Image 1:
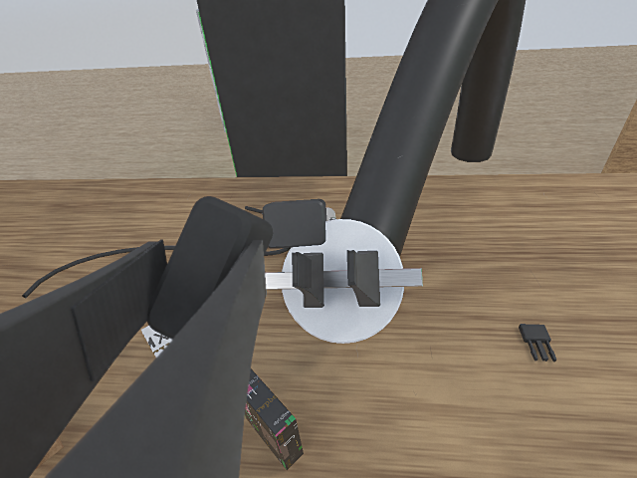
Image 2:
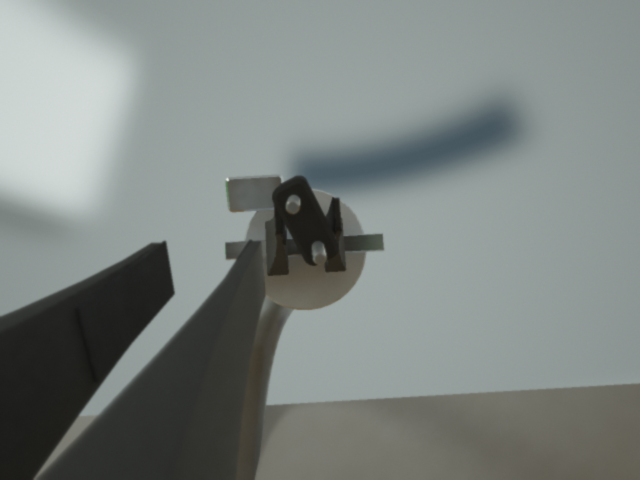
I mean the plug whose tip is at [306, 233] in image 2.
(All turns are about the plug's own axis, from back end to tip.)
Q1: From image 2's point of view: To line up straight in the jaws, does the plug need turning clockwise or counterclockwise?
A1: clockwise
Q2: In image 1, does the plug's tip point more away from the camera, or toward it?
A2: away
